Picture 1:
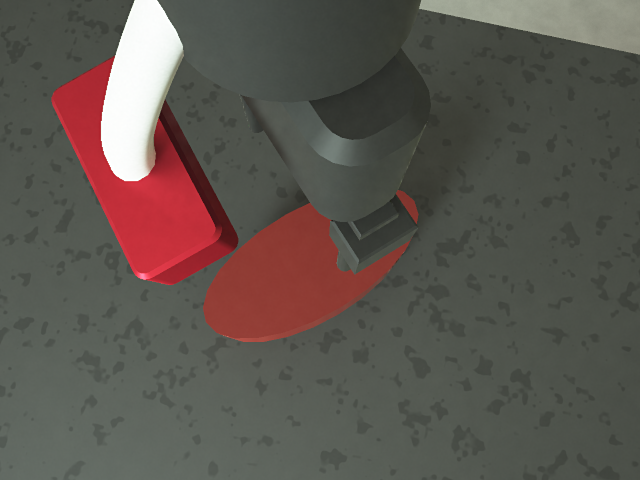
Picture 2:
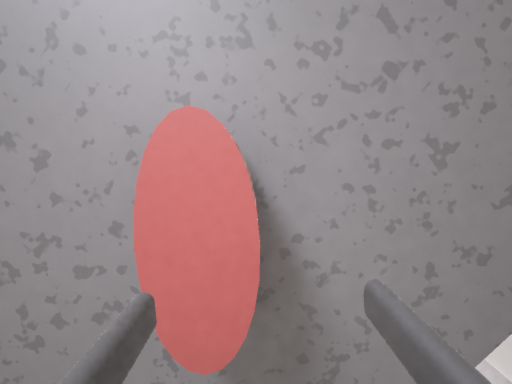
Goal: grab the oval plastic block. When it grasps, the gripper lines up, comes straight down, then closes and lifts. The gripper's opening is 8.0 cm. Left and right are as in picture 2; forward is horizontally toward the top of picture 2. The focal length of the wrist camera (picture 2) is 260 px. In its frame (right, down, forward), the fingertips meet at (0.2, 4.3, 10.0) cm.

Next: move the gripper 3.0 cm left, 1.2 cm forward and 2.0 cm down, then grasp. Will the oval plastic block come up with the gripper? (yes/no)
no

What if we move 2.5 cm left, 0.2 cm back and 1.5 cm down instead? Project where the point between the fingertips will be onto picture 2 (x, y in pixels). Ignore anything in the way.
(203, 290)

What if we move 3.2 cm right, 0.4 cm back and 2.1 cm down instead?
(326, 288)

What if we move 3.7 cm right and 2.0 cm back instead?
(352, 350)

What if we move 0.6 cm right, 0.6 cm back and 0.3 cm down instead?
(274, 314)

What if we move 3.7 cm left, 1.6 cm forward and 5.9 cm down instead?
(196, 225)

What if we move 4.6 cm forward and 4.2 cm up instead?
(266, 204)

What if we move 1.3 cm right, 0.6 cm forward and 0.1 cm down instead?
(293, 288)
